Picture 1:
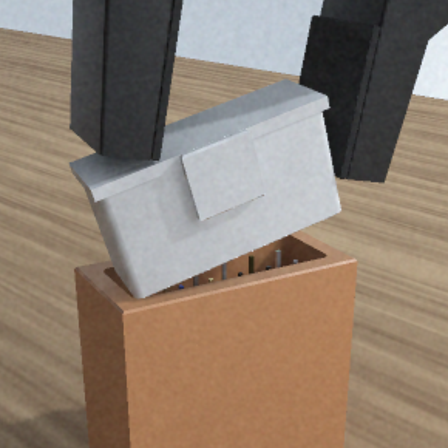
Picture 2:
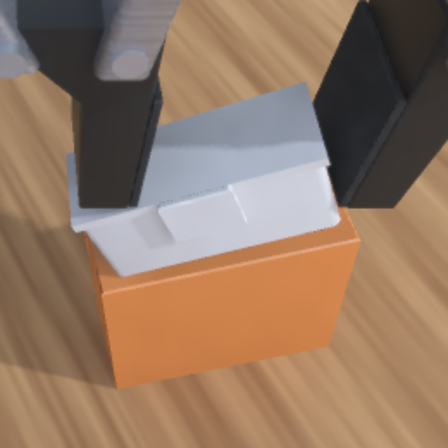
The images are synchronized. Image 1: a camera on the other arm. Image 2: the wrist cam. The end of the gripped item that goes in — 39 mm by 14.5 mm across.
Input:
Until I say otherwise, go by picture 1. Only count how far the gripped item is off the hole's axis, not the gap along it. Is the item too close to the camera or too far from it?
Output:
Too close

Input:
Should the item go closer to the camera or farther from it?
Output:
Farther

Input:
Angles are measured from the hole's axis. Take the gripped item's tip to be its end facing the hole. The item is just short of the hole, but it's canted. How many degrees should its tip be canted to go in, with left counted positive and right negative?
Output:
+14°

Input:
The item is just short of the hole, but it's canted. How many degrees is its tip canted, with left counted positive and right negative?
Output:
-14°

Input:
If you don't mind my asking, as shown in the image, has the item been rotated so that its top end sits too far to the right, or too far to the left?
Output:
Its top end sits 14° too far to the left.

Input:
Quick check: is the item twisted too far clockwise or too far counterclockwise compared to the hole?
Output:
clockwise

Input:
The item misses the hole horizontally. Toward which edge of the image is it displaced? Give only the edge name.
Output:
right

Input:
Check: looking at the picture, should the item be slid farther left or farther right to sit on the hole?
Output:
Farther left

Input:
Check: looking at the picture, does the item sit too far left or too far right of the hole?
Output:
Too far right

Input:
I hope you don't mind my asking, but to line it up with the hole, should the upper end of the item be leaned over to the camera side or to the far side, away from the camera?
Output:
Far side
